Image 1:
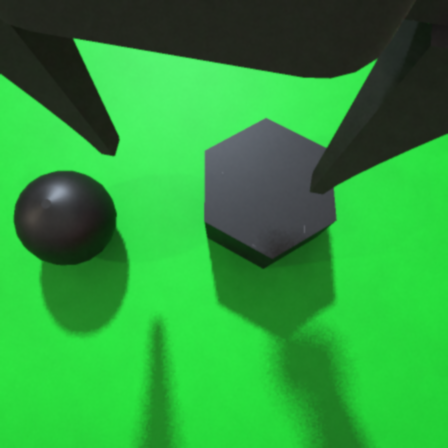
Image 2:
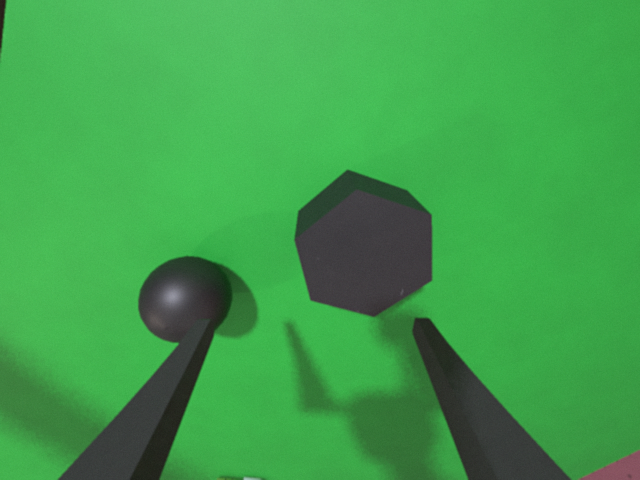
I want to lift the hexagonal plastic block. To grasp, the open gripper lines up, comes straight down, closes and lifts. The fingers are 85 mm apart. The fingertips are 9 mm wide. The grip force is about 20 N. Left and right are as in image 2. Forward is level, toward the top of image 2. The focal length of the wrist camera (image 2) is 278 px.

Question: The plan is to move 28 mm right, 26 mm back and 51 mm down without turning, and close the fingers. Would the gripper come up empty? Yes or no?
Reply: Yes

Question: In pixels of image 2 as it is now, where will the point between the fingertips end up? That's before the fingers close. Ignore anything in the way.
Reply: (358, 296)

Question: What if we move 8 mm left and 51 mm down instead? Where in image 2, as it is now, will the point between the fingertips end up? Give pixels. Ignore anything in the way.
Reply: (299, 261)

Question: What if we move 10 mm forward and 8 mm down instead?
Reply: (313, 294)
